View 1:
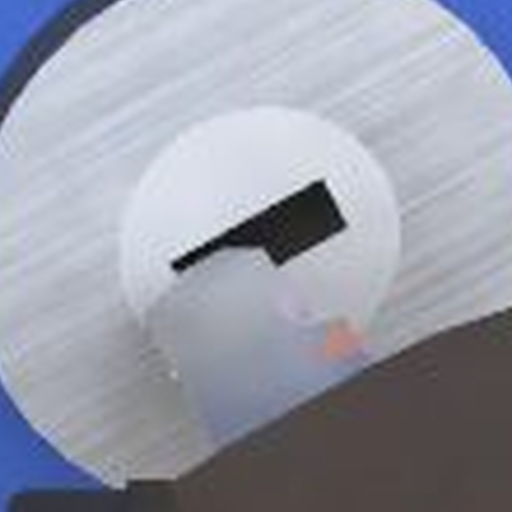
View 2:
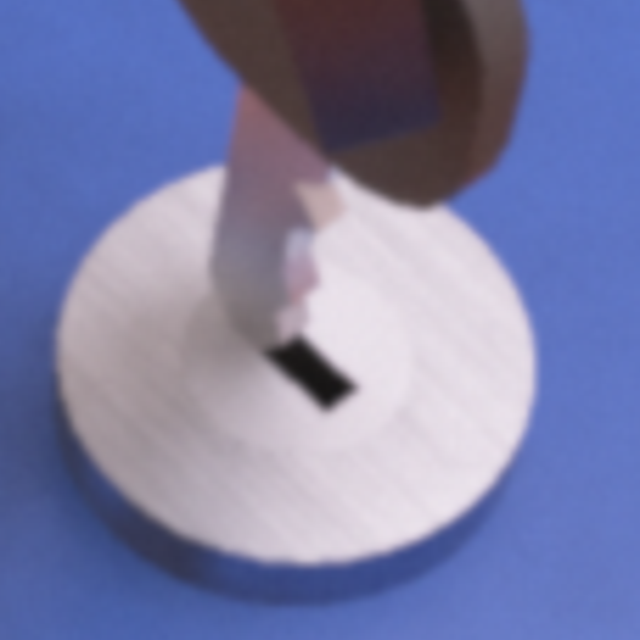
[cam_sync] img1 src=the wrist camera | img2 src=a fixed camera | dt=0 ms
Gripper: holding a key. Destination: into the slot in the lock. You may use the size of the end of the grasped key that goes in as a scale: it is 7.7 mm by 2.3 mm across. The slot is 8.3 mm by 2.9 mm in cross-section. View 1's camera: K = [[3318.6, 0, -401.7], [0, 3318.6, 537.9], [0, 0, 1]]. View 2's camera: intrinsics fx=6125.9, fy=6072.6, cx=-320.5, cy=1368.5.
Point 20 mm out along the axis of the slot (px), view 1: (345, 375)
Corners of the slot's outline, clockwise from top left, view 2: (230, 326), (266, 299), (362, 389), (325, 416)
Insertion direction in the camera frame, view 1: [0.00, -0.36, 0.93]
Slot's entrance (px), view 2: (296, 357)
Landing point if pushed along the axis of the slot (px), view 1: (210, 279)
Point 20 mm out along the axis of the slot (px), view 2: (330, 163)
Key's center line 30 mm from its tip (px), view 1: (355, 490)
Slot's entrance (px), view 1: (258, 244)
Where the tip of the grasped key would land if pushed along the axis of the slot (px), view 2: (259, 330)
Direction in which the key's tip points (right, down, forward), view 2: [-0.02, 0.38, 0.93]
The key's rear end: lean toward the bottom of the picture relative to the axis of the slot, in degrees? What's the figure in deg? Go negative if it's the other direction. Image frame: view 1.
-1
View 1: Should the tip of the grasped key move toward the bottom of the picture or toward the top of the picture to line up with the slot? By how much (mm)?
Up, 2 mm
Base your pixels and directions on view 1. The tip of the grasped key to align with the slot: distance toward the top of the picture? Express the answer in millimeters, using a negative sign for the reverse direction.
2
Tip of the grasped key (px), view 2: (259, 328)
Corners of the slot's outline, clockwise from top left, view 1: (168, 262), (321, 176), (349, 227), (196, 311)
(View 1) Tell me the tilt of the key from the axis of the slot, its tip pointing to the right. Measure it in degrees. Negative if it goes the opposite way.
-1
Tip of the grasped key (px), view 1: (211, 280)
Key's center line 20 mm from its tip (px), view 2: (297, 139)
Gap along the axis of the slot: 0 mm
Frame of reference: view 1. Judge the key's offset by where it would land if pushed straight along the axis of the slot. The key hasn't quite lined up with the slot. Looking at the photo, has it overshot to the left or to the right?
It has overshot to the left.
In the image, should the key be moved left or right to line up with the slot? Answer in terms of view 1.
Right
